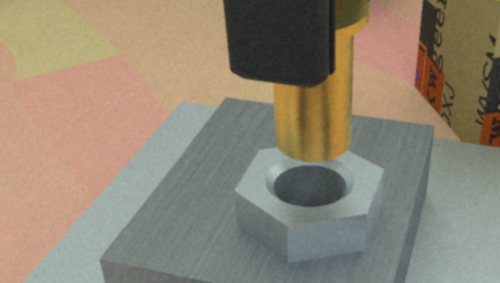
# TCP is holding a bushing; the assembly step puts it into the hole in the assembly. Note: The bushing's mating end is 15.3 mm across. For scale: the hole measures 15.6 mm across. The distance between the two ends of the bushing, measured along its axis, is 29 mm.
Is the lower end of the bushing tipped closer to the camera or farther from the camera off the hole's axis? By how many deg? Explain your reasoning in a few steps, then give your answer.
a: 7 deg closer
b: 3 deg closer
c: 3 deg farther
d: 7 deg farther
Lower end at (313, 139)
10 mm back along its center line: (313, 96)
If it were straight, that would be at (313, 95)
The difference has a component of 1.4 px closer to the camera
At about 2.49 px/mm, that's 1.4 / 2.49 = 0.6 mm
Its rear end leans asin(0.6 / 10) = 3° that way, so its lower end points farther from the camera
=> c

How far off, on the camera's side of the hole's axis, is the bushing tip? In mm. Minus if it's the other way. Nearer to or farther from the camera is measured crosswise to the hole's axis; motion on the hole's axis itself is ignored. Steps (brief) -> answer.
Lower end at (313, 139), hole at (310, 179)
Gap along the axis ≈ 9.8 mm
Pushed straight in, it lands at (313, 178)
Its miss has a component of 1.0 px farther from the camera
Scale that way ≈ 2.75 px/mm
Offset = 1.0 / 2.75 = 0.4 mm
=> -0.4

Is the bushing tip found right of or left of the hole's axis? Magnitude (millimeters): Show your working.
Lower end at (313, 139), hole at (310, 179)
Gap along the axis ≈ 9.8 mm
Pushed straight in, it lands at (313, 178)
Its miss has a component of 3.5 px right
Scale that way ≈ 4.75 px/mm
Offset = 3.5 / 4.75 = 0.7 mm
=> right, 0.7 mm

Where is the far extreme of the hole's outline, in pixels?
(310, 158)

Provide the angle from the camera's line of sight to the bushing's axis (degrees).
55 deg

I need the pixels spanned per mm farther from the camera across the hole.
2.8

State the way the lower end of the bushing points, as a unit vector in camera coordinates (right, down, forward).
[0.04, 0.79, 0.62]
